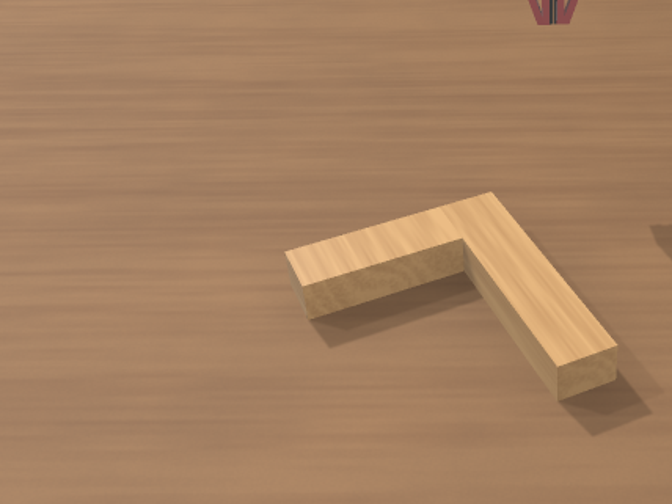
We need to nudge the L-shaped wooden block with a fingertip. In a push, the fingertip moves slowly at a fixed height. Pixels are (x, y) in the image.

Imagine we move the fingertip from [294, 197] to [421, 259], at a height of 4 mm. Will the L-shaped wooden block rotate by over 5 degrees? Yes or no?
No
